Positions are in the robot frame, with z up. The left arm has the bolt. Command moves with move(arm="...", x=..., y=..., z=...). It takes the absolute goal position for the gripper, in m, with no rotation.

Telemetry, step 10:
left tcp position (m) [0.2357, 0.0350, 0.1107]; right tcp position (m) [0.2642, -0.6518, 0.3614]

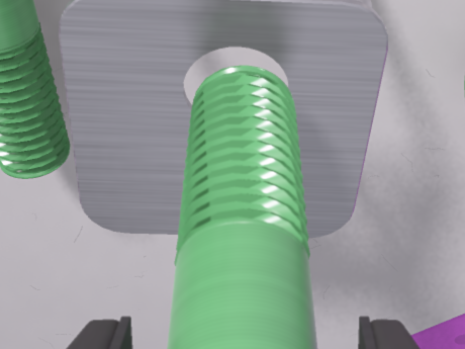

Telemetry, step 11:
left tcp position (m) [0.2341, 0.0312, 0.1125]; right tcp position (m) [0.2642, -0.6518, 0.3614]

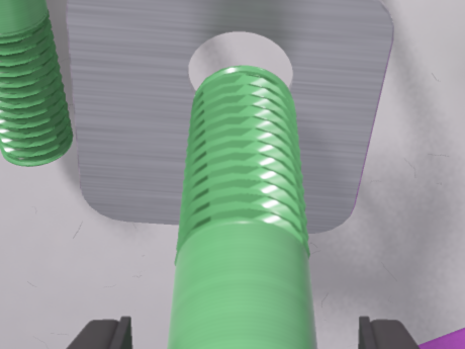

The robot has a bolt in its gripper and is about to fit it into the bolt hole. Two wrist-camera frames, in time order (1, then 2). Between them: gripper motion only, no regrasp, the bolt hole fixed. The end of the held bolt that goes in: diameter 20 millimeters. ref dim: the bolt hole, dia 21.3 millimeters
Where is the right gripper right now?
[0.2642, -0.6518, 0.3614]

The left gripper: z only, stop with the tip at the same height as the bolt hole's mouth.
move(arm="left", x=0.2341, y=0.0312, z=0.1021)

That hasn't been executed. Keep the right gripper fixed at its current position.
move(arm="right", x=0.2642, y=-0.6518, z=0.3614)
